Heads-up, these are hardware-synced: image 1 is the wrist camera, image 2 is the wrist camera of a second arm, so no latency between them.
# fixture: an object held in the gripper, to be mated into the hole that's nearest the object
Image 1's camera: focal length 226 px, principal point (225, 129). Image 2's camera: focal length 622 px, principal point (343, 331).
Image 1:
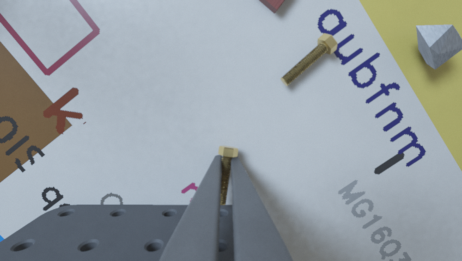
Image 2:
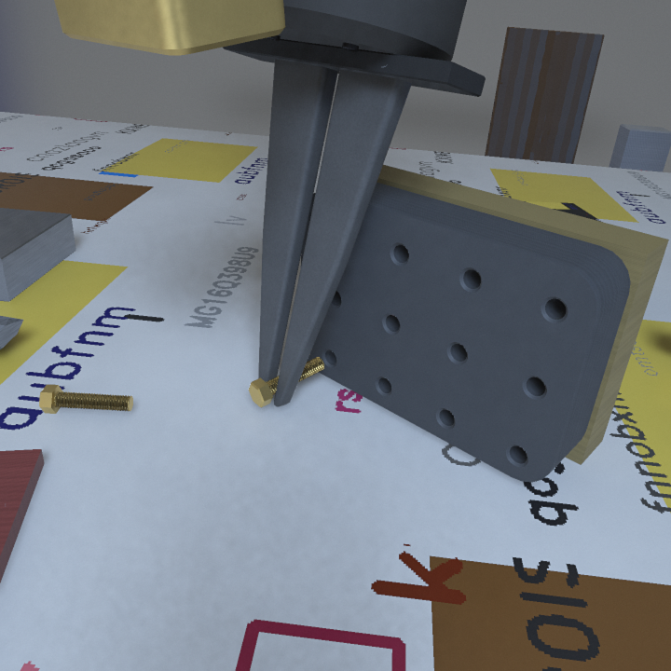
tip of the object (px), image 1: (220, 203)
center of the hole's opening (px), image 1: (221, 212)
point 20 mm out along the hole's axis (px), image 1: (220, 178)
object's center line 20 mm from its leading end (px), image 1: (225, 168)
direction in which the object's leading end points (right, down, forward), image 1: [-0.14, 0.99, 0.03]
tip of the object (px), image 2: (320, 363)
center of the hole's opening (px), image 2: (329, 358)
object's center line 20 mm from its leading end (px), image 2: (280, 382)
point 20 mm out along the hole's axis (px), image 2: (295, 375)
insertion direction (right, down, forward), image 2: [0.66, -0.31, 0.68]
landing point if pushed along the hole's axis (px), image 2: (329, 358)
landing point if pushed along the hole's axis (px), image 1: (220, 212)
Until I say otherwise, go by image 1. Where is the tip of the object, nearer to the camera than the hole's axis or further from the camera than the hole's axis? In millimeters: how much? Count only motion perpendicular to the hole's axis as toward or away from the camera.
0.0 mm
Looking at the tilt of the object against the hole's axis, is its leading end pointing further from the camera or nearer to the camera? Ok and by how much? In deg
nearer, 7 degrees
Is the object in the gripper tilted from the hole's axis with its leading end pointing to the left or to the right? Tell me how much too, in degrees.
left, 8 degrees
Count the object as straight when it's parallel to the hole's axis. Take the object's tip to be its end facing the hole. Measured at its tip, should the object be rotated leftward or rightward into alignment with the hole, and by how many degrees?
Rightward, 8°
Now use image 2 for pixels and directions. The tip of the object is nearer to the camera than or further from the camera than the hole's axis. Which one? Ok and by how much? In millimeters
nearer, 0.1 mm
